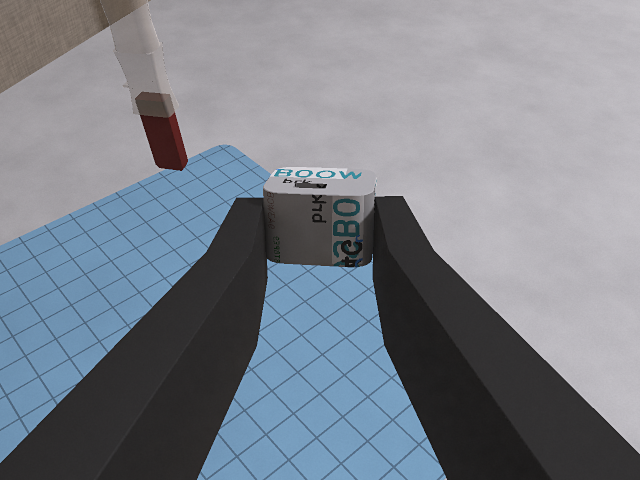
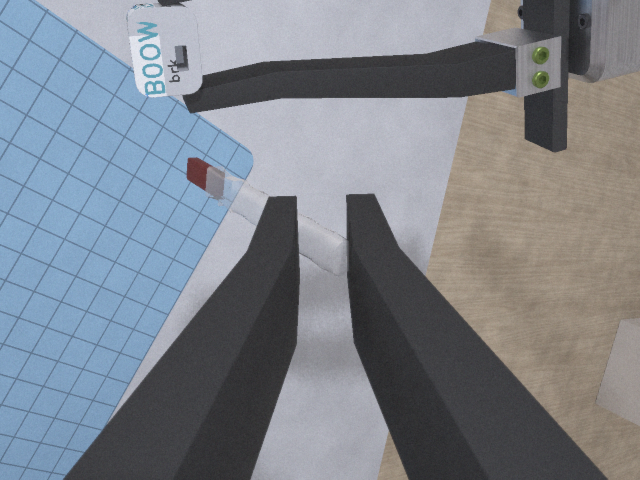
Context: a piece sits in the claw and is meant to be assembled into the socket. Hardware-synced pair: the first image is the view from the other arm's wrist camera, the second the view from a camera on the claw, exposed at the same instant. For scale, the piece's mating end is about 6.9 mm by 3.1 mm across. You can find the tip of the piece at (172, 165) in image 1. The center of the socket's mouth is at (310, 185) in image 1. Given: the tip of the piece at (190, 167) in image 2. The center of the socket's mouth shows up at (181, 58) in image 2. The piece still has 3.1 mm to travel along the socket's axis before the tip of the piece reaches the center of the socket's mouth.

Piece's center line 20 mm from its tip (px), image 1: (149, 86)
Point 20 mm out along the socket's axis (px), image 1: (308, 92)
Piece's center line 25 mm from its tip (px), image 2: (232, 192)
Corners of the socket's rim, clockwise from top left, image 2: (174, 45), (186, 45), (189, 70), (177, 71)
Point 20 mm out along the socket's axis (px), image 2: (189, 70)
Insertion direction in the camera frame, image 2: [-0.27, -0.40, 0.88]
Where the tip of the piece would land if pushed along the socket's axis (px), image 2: (189, 164)
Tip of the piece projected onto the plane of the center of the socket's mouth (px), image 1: (174, 179)

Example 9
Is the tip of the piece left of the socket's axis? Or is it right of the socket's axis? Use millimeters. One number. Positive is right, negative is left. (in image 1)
-29.8

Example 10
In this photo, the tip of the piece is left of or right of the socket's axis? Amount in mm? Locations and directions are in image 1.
29.8 mm left

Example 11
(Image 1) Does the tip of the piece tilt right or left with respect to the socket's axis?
Right

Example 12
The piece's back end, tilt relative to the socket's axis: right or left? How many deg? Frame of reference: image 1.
7 degrees left

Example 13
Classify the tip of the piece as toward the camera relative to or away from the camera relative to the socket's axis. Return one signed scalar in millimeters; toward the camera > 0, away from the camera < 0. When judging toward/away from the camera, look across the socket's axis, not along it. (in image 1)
-9.4

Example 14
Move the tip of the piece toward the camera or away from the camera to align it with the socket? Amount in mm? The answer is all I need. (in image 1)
9.4 mm toward

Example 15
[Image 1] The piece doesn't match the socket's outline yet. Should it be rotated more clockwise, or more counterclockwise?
It should be rotated more counterclockwise.

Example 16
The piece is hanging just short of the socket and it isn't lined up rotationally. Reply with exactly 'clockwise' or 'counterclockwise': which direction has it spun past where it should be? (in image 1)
clockwise

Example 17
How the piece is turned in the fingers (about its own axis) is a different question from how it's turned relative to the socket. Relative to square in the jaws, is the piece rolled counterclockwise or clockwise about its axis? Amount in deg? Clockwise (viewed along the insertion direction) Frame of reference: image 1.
11 degrees clockwise

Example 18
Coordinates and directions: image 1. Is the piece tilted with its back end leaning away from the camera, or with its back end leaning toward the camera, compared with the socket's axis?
Toward

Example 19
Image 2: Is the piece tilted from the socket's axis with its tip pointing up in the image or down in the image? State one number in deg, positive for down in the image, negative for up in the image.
-1
